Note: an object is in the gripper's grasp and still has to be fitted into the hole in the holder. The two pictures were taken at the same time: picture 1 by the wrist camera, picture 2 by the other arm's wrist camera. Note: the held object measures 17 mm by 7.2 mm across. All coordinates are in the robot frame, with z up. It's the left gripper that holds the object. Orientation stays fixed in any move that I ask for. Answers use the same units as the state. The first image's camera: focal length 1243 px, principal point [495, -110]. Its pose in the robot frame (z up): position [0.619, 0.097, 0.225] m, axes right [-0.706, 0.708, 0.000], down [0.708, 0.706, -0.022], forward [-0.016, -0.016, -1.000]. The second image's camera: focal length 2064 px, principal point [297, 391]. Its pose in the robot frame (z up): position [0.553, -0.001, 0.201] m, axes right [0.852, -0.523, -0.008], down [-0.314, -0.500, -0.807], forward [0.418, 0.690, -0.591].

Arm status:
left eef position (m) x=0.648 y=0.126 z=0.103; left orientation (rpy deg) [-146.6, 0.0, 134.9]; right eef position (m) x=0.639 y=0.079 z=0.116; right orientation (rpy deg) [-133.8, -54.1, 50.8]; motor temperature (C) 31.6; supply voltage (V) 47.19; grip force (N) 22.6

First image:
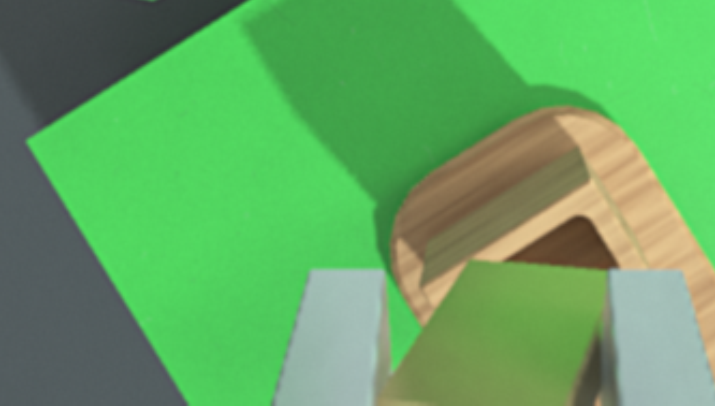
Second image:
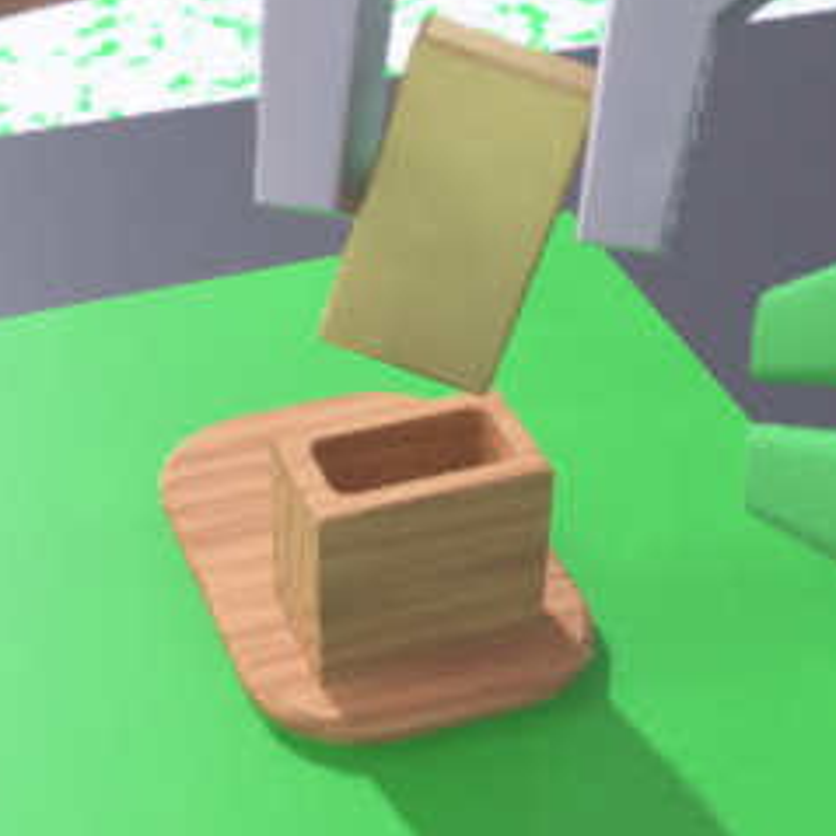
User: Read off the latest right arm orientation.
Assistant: [-133.8, -54.1, 50.8]

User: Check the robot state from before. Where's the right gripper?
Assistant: x=0.639 y=0.079 z=0.116

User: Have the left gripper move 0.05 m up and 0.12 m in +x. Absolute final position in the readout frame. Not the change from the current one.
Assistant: x=0.768 y=0.126 z=0.153
